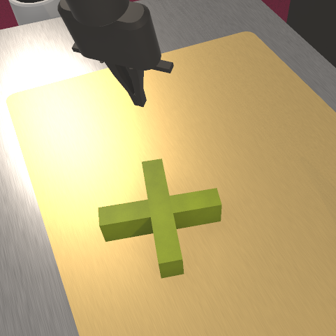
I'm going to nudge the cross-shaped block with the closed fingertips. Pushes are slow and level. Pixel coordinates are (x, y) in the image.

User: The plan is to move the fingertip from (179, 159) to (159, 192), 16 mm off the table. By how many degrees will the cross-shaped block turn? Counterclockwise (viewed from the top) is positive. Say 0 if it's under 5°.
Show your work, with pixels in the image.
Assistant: In the image, it goes mostly down.
The center of mass is at (161, 214).
The push's line passes left of the center of mass.
Pushing down, left of the center of mass, turns it counterclockwise.
Answer: 17
